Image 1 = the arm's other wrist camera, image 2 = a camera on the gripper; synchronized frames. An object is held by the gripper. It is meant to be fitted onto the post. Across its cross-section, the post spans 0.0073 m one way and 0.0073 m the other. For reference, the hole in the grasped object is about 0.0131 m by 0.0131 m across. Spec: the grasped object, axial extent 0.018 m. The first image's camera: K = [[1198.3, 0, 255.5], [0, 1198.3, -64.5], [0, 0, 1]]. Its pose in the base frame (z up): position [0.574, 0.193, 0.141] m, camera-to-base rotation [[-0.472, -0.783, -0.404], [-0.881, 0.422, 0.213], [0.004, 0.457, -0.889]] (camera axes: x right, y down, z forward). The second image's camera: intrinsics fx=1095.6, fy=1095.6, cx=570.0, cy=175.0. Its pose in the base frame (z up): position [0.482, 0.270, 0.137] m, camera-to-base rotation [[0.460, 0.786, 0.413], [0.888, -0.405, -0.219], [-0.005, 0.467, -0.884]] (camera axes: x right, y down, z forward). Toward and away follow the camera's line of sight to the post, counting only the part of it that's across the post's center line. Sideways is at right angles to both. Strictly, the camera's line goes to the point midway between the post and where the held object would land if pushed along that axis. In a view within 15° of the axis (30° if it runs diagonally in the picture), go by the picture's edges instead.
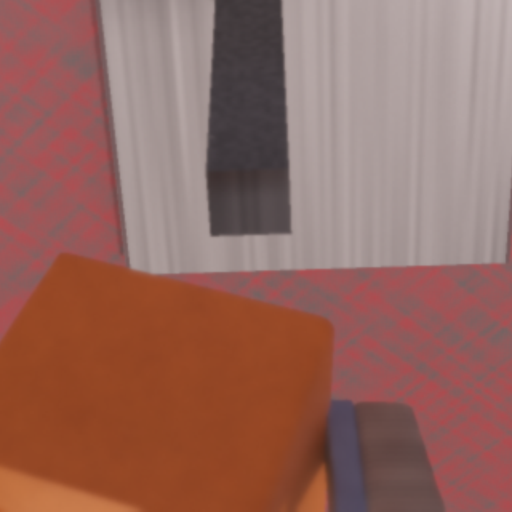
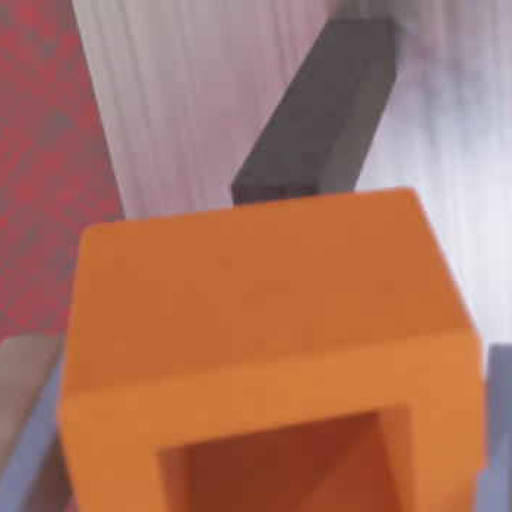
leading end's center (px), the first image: (194, 384)
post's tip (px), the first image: (249, 203)
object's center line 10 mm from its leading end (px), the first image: (142, 496)
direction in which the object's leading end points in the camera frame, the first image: [0.31, -0.45, 0.83]
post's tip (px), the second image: (280, 223)
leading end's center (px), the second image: (272, 338)
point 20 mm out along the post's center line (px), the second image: (210, 370)
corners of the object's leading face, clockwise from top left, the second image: (78, 224), (417, 181), (429, 430), (132, 487)
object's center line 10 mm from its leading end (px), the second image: (285, 428)
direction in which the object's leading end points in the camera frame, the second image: [-0.31, -0.43, 0.85]
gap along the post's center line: 18.7 mm
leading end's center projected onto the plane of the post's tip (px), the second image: (326, 205)
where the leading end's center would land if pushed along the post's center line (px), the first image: (203, 219)
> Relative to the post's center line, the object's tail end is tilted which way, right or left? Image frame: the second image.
right
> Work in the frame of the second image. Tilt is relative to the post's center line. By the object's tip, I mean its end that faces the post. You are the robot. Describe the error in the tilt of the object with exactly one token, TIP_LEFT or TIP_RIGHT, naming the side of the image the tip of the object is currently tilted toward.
TIP_LEFT
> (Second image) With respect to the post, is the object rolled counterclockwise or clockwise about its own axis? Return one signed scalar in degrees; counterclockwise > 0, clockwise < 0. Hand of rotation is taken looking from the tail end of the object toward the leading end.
-3
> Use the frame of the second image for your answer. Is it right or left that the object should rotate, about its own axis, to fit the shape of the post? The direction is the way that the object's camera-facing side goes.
left
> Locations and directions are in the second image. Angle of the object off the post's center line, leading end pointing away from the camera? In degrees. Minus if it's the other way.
9
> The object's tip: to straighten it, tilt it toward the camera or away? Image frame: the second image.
Toward, by 9°.
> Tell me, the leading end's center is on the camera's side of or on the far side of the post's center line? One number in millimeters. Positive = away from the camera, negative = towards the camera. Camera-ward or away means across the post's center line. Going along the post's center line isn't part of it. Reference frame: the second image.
-3.4
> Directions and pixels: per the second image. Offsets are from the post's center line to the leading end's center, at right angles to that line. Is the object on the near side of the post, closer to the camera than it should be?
Yes
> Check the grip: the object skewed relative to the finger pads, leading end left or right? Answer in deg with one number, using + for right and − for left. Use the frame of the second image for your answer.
-18
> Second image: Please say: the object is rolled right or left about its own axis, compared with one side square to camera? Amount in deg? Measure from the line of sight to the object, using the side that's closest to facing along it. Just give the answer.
1° right
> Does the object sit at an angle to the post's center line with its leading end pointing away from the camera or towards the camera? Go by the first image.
towards
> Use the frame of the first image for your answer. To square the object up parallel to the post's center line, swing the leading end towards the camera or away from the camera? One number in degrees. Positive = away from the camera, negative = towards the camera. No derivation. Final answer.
2
